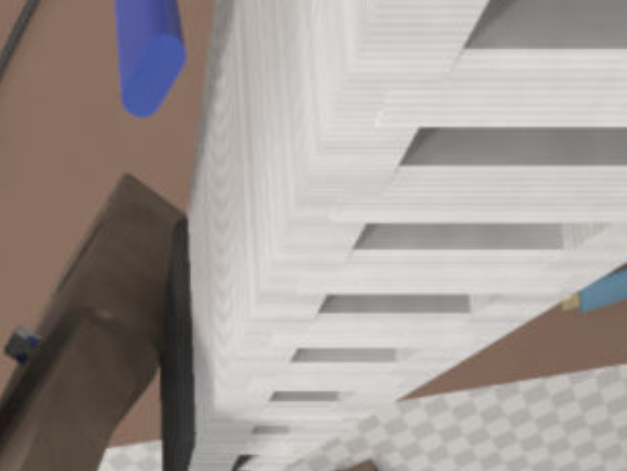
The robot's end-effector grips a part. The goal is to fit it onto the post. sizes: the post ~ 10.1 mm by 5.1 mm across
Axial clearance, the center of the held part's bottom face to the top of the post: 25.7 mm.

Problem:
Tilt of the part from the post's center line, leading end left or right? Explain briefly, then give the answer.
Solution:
Leading end at [126, 251]
30 mm back along its center line: [70, 387]
If it were straight, that would be at [137, 431]
The difference has a component of 60.8 px left
At about 10.81 px/mm, that's 60.8 / 10.81 = 5.6 mm
Its tail end leans asin(5.6 / 30) = 11° that way, so its leading end points right
Answer: right

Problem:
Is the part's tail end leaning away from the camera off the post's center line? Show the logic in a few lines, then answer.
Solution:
Leading end at [126, 251]
30 mm back along its center line: [70, 387]
If it were straight, that would be at [137, 431]
The difference has a component of 44.1 px towards the camera
At about 8.49 px/mm, that's 44.1 / 8.49 = 5.2 mm
Its tail end leans asin(5.2 / 30) = 10° that way, so its leading end points away from the camera
Answer: no

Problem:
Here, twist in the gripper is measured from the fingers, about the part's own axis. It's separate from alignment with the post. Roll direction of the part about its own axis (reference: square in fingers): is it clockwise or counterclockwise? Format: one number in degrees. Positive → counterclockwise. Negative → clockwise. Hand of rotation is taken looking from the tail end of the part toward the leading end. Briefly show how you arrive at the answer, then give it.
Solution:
Across its leading end, its midline runs from [90, 225] to [161, 276]
Square in the fingers, that would run from [83, 247] to [169, 254]
So it's rolled about 31° clockwise
Answer: -31

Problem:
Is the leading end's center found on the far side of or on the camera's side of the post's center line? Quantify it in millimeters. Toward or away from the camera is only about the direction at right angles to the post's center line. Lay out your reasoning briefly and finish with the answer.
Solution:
Leading end at [126, 251], post at [153, 77]
Gap along the axis ≈ 25.7 mm
Pushed straight on, it lands at [119, 137]
Its miss has a component of 54.7 px away from the camera
Scale that way ≈ 8.18 px/mm
Offset = 54.7 / 8.18 = 6.7 mm
Answer: far side, 6.7 mm
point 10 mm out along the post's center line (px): [157, 117]
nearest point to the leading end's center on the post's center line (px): [165, 188]
